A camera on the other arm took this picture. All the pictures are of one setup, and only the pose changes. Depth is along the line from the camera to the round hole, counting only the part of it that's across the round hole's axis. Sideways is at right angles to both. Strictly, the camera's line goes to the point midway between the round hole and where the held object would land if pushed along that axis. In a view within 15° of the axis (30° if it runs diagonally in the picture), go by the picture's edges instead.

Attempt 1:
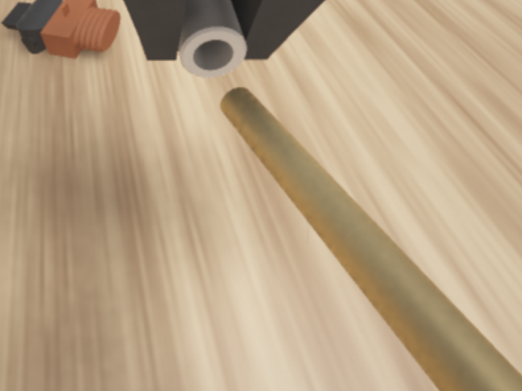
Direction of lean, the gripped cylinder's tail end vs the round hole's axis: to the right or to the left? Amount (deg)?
18° right
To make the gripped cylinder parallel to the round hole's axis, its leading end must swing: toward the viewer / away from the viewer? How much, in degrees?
6° toward
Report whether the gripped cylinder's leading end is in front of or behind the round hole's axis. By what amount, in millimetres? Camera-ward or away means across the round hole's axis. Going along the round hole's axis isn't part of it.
3.9 mm behind
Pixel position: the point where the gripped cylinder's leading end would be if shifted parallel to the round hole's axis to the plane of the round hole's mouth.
[227, 71]
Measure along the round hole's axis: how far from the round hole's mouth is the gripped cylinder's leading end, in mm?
6.3 mm

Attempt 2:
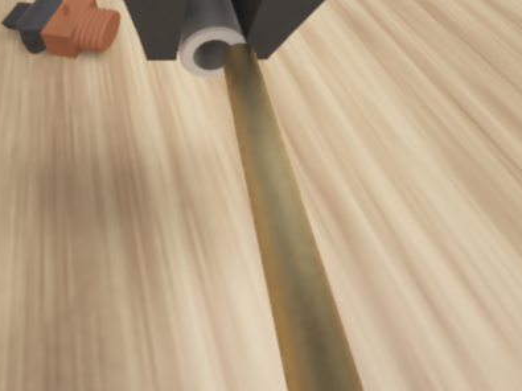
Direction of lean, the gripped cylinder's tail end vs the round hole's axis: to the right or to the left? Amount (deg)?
2° left
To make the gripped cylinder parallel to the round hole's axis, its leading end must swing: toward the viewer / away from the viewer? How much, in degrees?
5° toward
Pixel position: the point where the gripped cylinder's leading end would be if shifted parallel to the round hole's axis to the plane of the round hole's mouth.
[237, 54]
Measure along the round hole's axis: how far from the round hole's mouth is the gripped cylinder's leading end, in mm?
0.6 mm

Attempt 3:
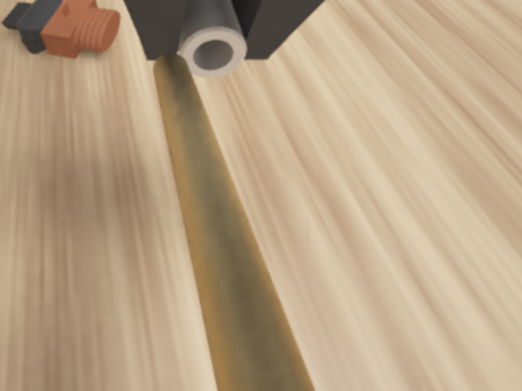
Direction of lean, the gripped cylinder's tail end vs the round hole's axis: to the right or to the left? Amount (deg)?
6° right
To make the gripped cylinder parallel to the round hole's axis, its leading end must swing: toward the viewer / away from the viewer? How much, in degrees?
14° toward
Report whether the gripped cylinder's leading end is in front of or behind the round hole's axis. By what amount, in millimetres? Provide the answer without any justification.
3.2 mm in front
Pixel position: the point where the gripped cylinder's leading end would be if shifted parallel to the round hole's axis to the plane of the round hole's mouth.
[167, 47]
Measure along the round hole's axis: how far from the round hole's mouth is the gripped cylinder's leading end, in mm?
4.8 mm

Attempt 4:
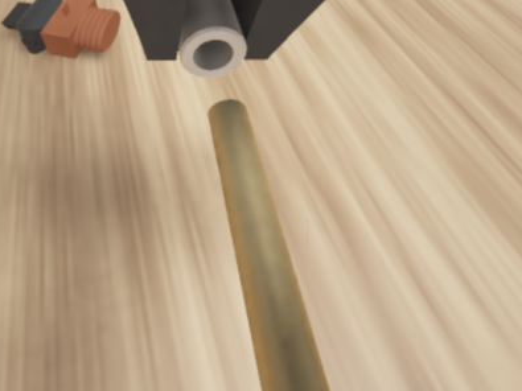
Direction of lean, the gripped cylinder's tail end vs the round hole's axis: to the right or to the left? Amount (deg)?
0°
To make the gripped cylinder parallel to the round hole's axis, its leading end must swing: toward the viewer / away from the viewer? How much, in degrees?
0°
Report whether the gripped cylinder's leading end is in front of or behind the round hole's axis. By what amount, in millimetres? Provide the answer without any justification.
0.0 mm
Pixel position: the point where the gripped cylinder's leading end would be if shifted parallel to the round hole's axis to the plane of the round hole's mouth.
[213, 55]
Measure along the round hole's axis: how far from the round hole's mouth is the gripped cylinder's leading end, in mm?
11.2 mm

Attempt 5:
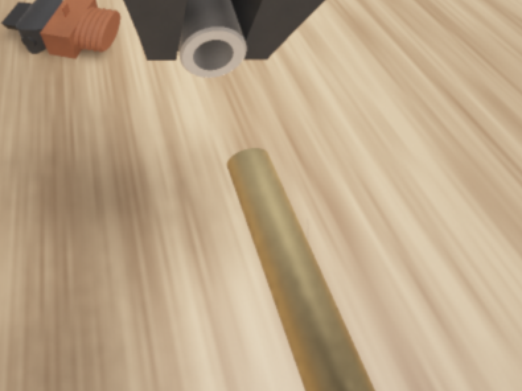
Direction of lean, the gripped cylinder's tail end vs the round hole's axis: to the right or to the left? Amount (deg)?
6° right
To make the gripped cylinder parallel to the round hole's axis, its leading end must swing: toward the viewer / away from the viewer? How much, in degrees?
3° away
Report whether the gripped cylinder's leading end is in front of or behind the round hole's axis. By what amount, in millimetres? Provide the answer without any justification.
0.9 mm behind
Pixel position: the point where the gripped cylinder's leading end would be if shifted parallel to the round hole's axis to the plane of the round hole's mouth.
[220, 58]
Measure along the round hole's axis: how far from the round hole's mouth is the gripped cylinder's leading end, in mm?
18.1 mm

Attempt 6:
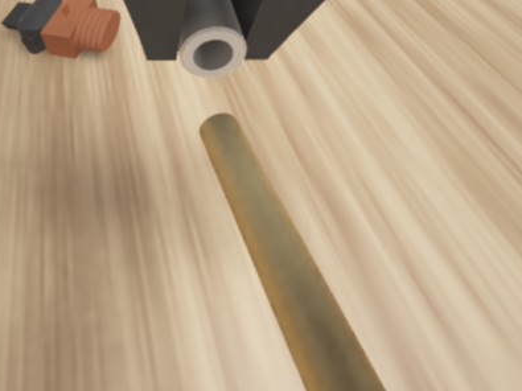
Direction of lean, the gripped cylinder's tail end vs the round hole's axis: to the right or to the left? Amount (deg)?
10° right
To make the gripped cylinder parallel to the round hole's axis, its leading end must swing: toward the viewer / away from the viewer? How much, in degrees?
5° toward
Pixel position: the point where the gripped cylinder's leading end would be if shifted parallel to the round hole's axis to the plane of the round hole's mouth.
[202, 56]
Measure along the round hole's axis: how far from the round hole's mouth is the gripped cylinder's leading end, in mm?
13.6 mm
